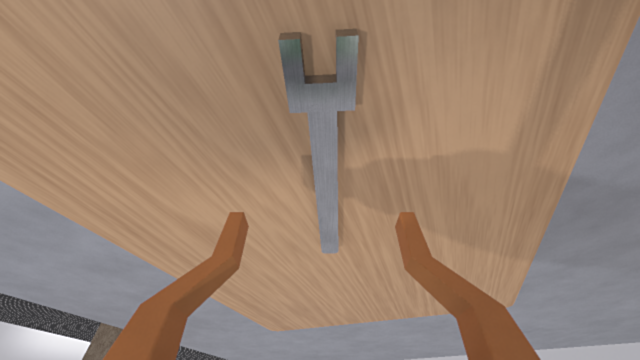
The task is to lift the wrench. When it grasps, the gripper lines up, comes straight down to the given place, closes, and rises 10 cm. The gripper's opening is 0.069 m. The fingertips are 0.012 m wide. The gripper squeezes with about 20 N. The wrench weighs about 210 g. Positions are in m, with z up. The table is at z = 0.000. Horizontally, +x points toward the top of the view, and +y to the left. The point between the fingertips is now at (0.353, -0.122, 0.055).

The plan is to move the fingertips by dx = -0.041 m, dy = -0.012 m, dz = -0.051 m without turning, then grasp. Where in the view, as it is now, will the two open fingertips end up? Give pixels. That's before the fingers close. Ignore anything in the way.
(289, 193) and (387, 193)

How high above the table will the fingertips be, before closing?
0.005 m

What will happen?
It's held firmly, and lifts cleanly.

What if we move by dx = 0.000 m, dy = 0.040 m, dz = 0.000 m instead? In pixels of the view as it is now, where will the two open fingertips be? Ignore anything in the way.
(158, 218) and (308, 219)

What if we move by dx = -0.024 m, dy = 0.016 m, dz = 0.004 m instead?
(223, 252) and (357, 252)

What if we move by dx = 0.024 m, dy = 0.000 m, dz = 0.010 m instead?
(227, 202) and (416, 203)

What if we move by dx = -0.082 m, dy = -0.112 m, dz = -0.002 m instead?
(433, 287) and (535, 288)
